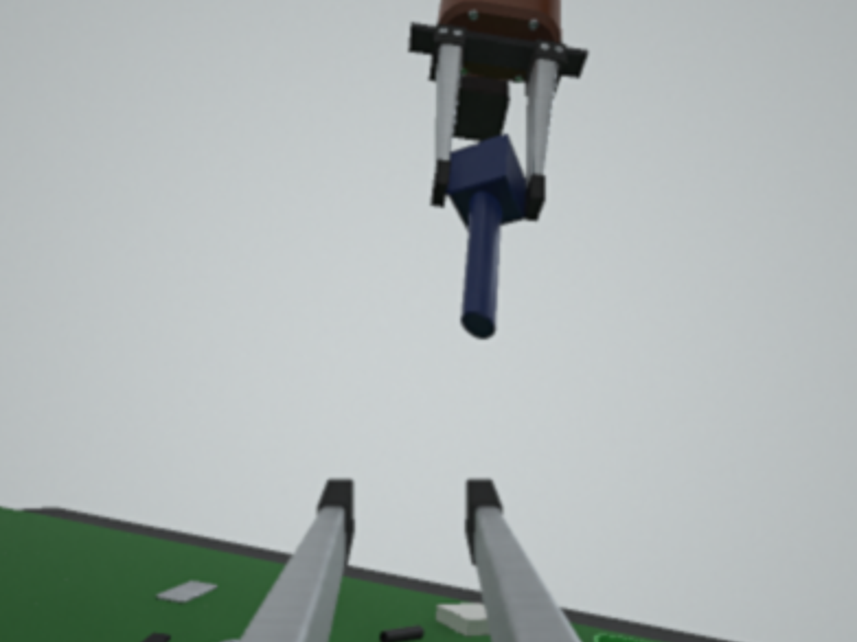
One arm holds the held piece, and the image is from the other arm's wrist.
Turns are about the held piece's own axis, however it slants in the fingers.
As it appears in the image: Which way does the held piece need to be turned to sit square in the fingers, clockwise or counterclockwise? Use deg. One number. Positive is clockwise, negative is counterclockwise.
31.6
